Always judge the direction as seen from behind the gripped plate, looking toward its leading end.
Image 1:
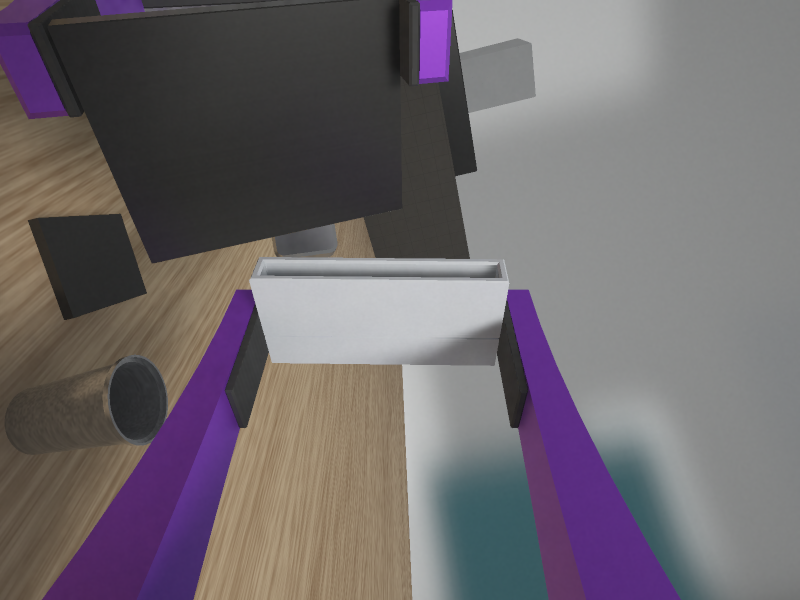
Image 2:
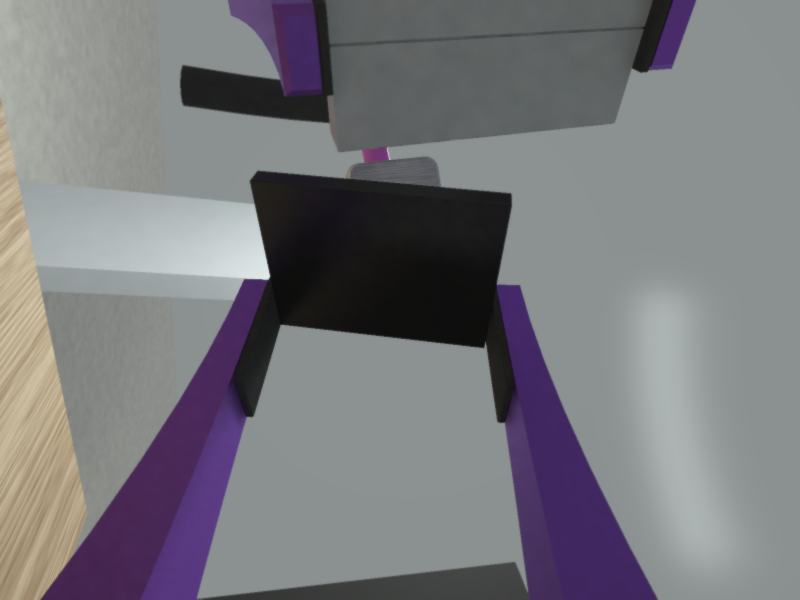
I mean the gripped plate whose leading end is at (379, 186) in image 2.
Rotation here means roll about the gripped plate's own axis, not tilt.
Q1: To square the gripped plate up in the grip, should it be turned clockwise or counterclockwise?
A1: Clockwise
